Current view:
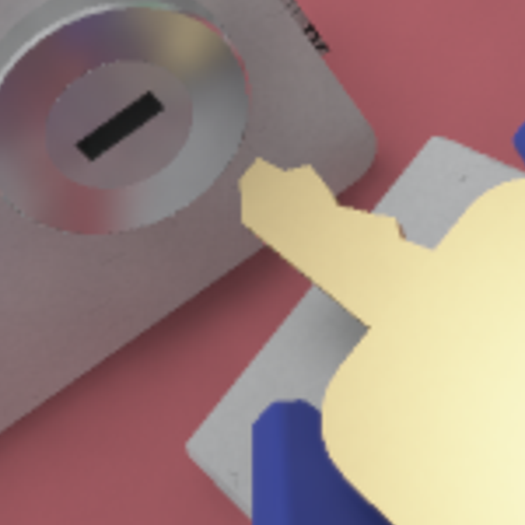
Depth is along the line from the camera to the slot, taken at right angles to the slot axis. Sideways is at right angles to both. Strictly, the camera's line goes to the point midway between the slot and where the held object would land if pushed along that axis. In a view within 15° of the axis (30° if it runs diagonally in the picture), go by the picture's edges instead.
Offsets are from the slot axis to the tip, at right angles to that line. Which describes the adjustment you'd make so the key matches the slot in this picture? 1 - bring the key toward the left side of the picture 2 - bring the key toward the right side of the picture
1
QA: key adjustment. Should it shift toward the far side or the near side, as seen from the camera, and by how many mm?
Near side, 4 mm
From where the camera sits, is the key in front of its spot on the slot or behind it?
behind
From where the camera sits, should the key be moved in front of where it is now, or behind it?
in front
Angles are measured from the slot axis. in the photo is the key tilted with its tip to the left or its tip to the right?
left
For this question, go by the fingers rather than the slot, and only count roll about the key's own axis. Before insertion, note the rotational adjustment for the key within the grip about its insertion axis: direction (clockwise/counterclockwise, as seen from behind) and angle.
Counterclockwise, 19°
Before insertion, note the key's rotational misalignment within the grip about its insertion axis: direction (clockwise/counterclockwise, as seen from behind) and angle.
Clockwise, 19°
